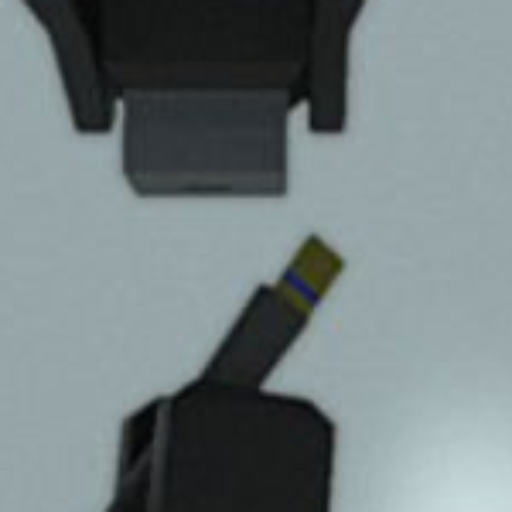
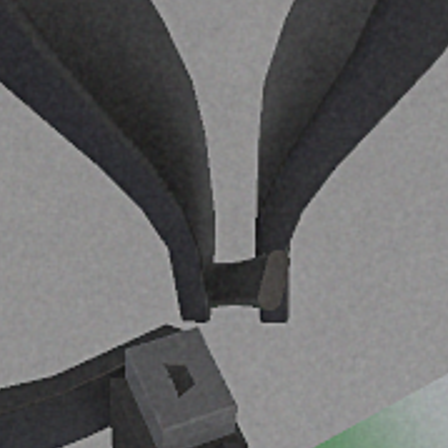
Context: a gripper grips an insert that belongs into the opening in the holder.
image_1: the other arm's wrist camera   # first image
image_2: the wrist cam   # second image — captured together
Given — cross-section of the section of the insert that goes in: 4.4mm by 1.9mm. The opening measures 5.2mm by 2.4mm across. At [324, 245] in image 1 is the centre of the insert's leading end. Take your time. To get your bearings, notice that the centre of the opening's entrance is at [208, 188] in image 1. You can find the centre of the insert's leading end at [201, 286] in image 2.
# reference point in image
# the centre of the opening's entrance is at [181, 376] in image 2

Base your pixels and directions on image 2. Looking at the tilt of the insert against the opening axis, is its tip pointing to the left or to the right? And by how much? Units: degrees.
left, 9°
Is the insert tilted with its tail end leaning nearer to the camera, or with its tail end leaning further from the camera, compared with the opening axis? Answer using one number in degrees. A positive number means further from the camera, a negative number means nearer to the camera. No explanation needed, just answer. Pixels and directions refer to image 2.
-34
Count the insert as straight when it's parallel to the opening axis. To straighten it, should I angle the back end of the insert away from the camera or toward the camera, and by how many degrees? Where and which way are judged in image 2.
Away from the camera, 34 degrees
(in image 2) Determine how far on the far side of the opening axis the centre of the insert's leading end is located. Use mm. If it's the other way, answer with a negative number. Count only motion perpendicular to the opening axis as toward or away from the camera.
11.1
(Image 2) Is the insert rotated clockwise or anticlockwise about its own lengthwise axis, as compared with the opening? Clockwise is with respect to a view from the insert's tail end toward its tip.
clockwise
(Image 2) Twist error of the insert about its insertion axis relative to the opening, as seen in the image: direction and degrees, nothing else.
clockwise 33°
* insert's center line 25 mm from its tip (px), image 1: [147, 499]
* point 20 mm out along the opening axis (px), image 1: [205, 443]
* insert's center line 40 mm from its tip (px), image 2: [267, 280]
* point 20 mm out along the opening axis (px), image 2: [187, 281]
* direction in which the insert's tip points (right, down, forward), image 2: [-0.23, -0.02, 0.97]
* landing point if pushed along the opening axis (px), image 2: [200, 303]
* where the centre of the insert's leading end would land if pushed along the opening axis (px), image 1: [324, 201]
